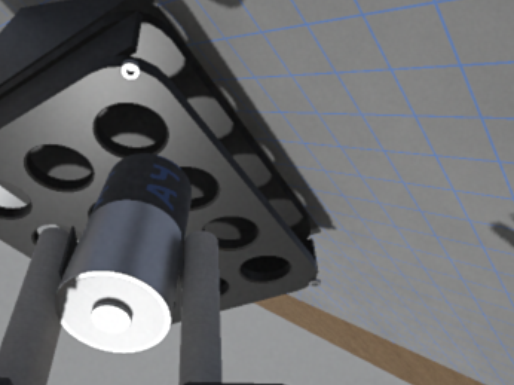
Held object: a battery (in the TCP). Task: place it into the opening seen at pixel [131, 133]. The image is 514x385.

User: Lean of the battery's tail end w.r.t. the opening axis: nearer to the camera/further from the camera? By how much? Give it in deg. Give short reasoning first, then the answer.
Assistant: If it were straight, the battery would be seen about 49° from end-on
It's seen about 35° from end-on
Its tail end leans 49 - 35 = 14° nearer to the camera, so its leading end points further from the camera
=> Nearer, 14 degrees
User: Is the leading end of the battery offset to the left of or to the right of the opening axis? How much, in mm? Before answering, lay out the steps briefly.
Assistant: Leading end at (149, 190), opening at (131, 133)
Gap along the axis ≈ 41.7 mm
Pushed straight in, it lands at (159, 102)
Its miss has a component of 23.7 px to the right
Scale that way ≈ 2.74 px/mm
Offset = 23.7 / 2.74 = 8.6 mm
=> Right, 8.6 mm
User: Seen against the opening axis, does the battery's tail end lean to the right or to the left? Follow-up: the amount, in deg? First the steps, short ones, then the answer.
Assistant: Leading end at (149, 190)
50 mm back along its center line: (112, 315)
If it were straight, that would be at (132, 348)
The difference has a component of 24.7 px to the left
At about 4.4 px/mm, that's 24.7 / 4.4 = 5.6 mm
Its tail end leans asin(5.6 / 50) = 6° that way, so its leading end points to the right
=> Left, 6 degrees
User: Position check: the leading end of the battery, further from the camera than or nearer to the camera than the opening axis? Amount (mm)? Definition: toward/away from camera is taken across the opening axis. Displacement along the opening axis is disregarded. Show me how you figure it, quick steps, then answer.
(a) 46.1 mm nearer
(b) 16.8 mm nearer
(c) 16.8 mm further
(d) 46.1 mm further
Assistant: Leading end at (149, 190), opening at (131, 133)
Gap along the axis ≈ 41.7 mm
Pushed straight in, it lands at (159, 102)
Its miss has a component of 35.1 px nearer to the camera
Scale that way ≈ 2.09 px/mm
Offset = 35.1 / 2.09 = 16.8 mm
=> b
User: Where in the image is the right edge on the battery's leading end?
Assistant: (191, 199)
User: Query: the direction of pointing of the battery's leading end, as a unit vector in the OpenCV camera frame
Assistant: [0.09, -0.60, 0.79]
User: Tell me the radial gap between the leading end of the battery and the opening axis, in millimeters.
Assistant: 18.8 mm
